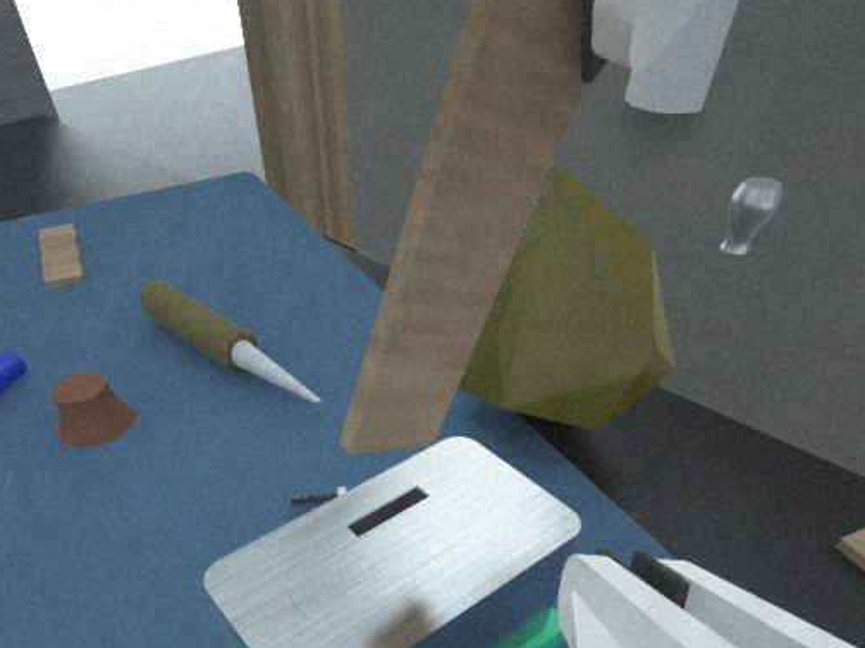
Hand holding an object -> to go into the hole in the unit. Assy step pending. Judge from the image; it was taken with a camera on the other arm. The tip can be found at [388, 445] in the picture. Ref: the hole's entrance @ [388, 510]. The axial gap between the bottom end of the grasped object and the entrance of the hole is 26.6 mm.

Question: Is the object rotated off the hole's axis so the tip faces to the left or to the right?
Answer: Left
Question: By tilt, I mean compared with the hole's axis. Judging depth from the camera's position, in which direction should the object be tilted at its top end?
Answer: Toward the camera's position
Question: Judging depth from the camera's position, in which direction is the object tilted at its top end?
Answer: Away from the camera's position
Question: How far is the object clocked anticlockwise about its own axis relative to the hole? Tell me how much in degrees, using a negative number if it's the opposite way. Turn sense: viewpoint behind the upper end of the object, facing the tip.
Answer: -2
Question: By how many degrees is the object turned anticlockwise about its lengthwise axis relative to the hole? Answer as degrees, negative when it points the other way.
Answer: -2
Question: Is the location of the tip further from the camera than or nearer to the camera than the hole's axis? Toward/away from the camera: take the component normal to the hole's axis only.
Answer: Nearer
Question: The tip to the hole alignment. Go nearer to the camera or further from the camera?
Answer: Further
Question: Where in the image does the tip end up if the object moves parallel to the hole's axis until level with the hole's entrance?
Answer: [390, 548]
